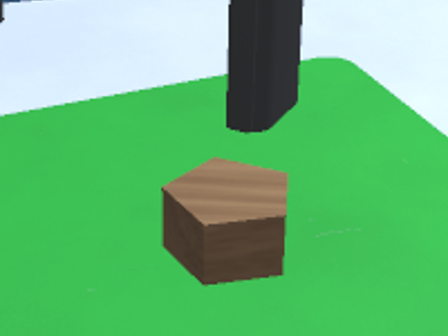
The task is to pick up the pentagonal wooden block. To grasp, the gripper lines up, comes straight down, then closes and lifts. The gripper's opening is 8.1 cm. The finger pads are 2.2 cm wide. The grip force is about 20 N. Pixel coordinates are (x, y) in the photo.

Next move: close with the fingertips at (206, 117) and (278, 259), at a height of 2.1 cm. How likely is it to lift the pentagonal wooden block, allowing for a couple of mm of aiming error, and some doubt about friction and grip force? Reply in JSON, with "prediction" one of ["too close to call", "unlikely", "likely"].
{"prediction": "too close to call"}
